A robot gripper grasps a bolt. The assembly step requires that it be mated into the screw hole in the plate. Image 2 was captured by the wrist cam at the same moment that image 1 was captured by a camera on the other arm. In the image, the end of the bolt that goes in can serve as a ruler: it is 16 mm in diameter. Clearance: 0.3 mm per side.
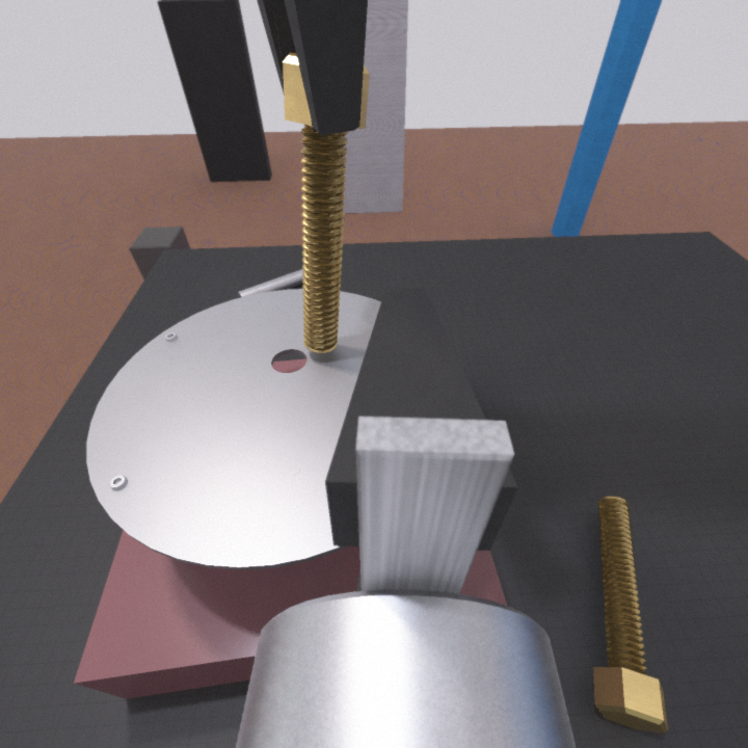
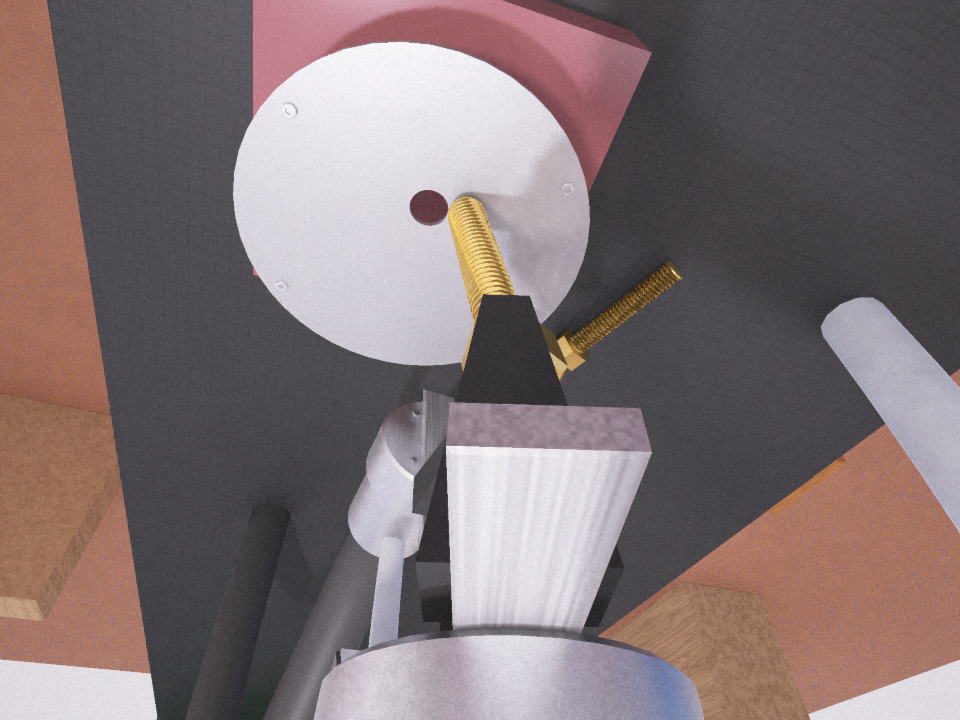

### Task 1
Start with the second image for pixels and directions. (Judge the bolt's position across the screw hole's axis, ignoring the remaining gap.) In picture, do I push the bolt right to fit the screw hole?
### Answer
No
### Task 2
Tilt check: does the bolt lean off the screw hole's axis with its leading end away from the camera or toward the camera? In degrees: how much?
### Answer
3 degrees away
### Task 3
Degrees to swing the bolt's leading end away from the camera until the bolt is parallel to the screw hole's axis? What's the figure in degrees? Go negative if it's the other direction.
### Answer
-3
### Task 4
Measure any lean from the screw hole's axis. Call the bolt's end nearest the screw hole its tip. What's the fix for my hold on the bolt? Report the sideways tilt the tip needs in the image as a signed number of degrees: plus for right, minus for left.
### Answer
8°
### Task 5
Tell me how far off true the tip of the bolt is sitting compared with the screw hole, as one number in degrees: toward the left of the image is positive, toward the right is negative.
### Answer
8°
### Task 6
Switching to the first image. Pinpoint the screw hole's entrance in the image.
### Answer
(289, 360)
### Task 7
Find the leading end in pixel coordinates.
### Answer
(320, 343)
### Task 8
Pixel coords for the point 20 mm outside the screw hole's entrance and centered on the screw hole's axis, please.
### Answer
(281, 326)
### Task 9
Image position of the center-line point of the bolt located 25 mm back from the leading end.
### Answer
(321, 296)
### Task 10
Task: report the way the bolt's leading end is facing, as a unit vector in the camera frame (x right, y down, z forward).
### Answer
[-0.12, 0.75, 0.65]
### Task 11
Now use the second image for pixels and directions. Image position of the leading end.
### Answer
(466, 214)
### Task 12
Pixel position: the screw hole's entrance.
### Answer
(428, 208)
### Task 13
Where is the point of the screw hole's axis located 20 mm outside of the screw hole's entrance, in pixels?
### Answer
(425, 231)
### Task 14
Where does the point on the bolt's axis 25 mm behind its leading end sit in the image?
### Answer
(475, 242)
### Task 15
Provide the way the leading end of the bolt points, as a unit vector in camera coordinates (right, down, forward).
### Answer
[-0.16, -0.65, 0.74]
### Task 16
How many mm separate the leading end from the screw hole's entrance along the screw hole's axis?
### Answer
5 mm
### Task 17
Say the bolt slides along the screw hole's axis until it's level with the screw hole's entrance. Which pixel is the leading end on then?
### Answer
(466, 208)
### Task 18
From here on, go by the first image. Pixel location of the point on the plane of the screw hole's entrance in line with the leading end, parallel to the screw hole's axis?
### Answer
(321, 351)
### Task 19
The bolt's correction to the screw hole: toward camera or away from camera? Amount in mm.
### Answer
Toward camera, 2 mm.
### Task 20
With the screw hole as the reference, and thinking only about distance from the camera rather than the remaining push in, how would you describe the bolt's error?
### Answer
Further from the camera than the target
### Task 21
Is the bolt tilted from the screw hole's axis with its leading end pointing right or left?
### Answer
left
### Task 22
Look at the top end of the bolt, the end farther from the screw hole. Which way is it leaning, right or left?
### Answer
Right
